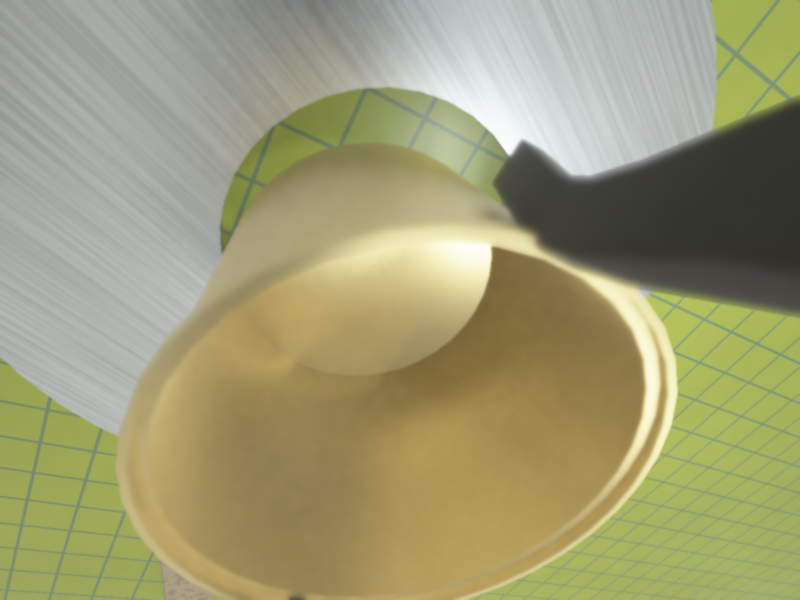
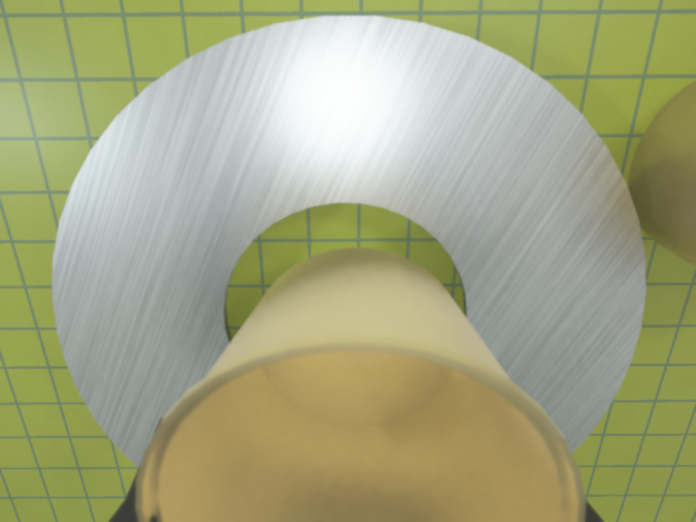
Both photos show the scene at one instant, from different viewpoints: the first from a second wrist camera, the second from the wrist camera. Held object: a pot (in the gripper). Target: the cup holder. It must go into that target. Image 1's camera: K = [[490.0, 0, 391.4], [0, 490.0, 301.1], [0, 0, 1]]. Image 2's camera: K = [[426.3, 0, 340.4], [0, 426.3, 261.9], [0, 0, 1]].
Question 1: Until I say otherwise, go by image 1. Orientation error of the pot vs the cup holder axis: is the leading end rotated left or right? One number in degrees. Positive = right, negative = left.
-1
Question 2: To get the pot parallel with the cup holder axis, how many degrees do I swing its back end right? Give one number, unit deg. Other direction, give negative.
-1
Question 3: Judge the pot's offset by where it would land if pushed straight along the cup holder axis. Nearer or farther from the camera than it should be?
farther
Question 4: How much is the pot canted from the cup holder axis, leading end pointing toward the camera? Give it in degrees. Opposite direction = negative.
-2
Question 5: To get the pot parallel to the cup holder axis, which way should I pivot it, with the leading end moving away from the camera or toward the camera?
toward
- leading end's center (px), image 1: (367, 275)
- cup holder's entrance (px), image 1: (379, 249)
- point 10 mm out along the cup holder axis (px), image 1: (385, 272)
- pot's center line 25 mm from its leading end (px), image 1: (384, 348)
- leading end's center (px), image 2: (356, 345)
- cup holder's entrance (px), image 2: (345, 321)
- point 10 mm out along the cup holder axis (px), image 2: (345, 340)
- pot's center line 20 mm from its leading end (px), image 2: (356, 396)
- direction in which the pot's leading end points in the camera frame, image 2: [0.04, -0.37, 0.93]
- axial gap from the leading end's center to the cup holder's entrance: 8.4 mm
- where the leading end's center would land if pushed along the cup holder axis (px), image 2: (355, 329)
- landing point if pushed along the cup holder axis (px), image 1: (363, 255)
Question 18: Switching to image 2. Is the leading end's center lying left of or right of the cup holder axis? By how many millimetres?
2.9 mm right
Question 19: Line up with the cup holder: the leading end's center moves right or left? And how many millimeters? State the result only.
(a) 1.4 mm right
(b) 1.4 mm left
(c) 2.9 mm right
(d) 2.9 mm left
d
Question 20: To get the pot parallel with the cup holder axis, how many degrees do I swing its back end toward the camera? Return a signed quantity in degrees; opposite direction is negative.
+1
